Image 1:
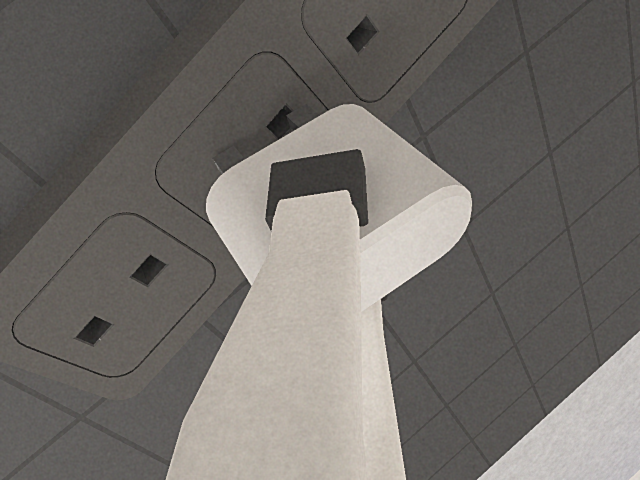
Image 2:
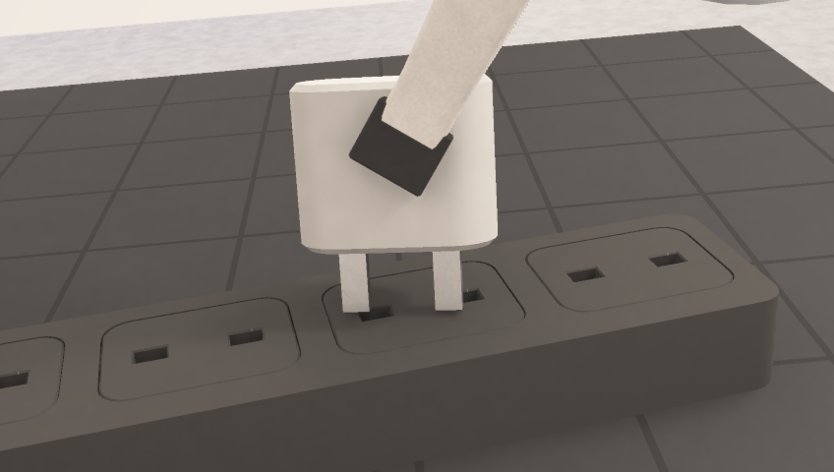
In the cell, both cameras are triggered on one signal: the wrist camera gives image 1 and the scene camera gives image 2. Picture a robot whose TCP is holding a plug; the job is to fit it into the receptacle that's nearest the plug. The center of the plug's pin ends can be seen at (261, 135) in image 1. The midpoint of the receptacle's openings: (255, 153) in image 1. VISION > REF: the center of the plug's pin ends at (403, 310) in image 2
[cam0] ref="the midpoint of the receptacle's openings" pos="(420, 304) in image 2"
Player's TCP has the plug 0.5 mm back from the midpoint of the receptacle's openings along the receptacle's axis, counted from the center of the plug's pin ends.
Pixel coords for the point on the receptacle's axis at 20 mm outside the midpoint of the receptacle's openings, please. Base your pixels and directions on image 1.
(284, 181)

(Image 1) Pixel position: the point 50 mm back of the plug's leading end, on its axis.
(371, 253)

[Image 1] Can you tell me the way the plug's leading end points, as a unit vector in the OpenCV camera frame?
[-0.52, -0.59, 0.61]

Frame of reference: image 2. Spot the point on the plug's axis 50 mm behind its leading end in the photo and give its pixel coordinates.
(390, 99)

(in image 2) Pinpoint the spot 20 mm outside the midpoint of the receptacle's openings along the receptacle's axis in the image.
(414, 229)

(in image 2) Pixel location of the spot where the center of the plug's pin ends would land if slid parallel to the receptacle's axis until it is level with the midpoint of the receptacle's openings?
(403, 312)

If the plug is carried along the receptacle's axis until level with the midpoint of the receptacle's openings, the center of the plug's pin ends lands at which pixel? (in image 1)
(261, 134)

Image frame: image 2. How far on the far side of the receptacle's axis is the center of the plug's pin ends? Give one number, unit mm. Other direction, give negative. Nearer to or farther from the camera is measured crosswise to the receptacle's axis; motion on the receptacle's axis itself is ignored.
-3

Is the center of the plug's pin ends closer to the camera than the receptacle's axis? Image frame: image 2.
yes

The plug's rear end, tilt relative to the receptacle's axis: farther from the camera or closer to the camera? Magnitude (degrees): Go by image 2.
farther, 13°

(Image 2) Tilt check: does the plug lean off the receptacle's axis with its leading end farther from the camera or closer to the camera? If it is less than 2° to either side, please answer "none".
closer

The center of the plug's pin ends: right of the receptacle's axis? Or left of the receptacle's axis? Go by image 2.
left

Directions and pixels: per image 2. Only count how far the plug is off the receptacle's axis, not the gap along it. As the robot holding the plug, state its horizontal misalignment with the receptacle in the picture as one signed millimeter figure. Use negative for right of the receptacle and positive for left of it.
+4 mm

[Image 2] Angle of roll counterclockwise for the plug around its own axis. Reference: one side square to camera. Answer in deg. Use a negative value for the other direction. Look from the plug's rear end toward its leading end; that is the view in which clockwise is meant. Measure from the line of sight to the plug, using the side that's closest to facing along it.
-8

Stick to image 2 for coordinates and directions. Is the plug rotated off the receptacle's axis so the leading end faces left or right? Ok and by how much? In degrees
left, 2°

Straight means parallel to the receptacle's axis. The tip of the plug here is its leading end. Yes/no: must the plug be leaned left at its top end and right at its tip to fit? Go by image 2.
yes

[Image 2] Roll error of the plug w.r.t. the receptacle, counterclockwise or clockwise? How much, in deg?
clockwise, 19°
